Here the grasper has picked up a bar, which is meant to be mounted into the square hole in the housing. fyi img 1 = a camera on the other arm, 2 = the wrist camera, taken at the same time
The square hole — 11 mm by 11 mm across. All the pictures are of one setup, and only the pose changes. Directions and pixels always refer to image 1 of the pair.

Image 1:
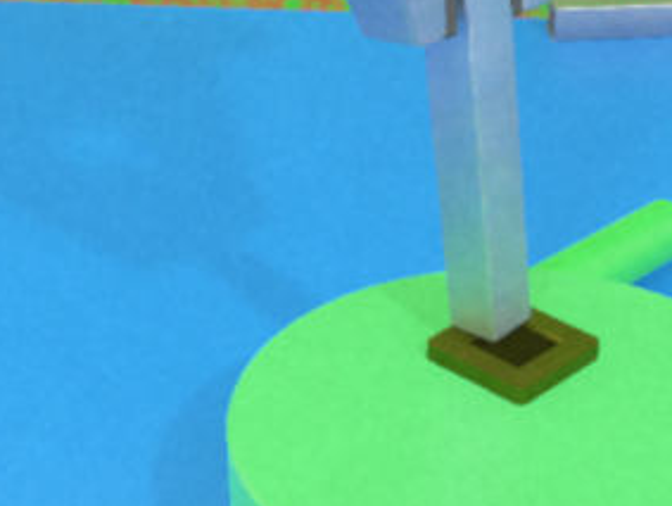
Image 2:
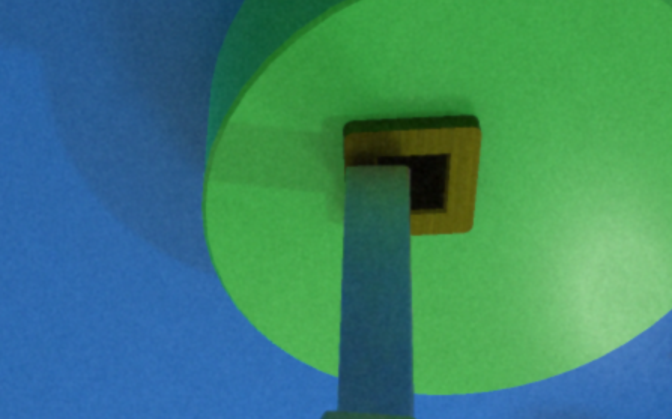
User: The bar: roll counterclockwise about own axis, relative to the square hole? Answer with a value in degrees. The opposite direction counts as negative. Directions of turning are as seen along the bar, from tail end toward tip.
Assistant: 0
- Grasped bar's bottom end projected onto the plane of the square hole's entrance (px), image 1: [490, 326]

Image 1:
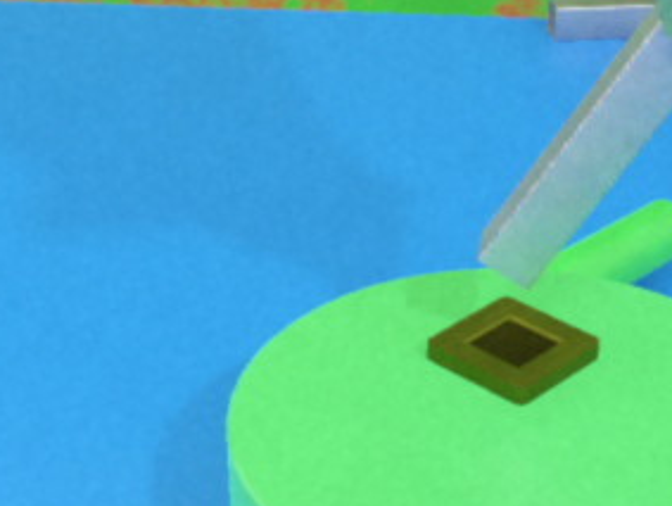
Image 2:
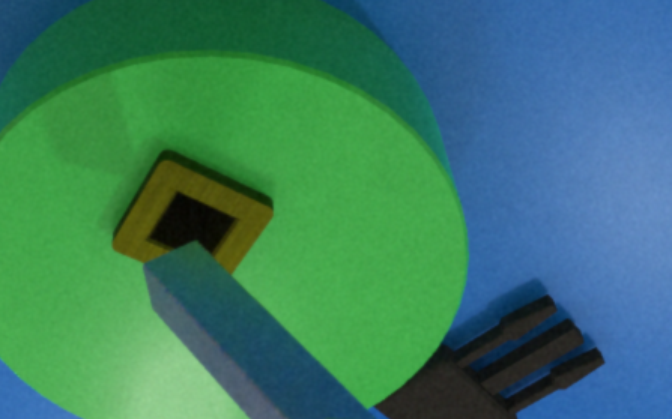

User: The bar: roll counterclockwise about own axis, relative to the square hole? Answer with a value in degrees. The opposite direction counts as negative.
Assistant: 35
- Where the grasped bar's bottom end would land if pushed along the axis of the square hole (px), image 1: [500, 334]

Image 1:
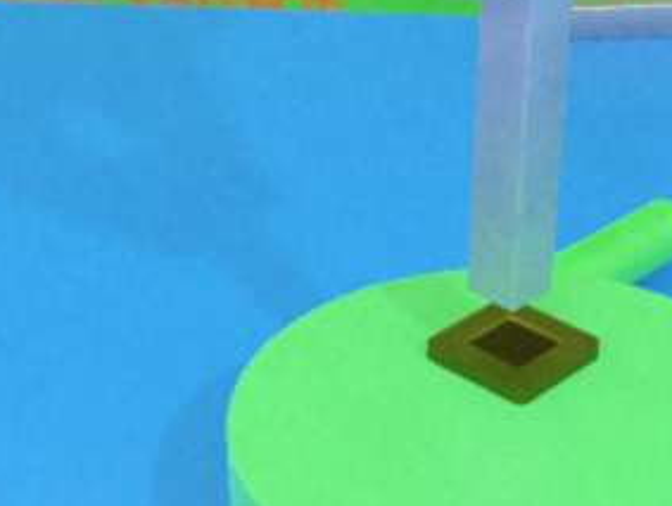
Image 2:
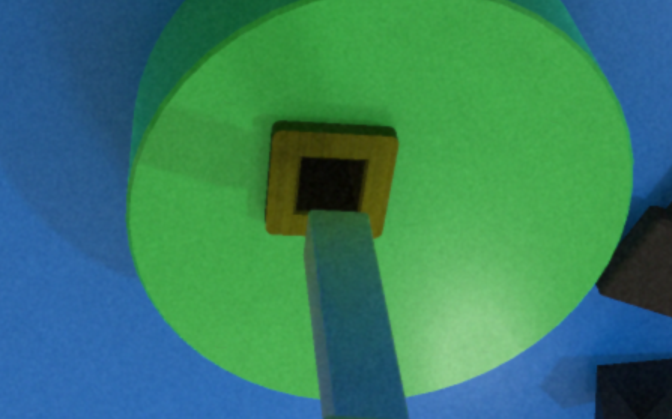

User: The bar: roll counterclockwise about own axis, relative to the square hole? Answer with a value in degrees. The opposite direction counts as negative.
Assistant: -1
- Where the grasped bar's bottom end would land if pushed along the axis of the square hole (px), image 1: [505, 345]
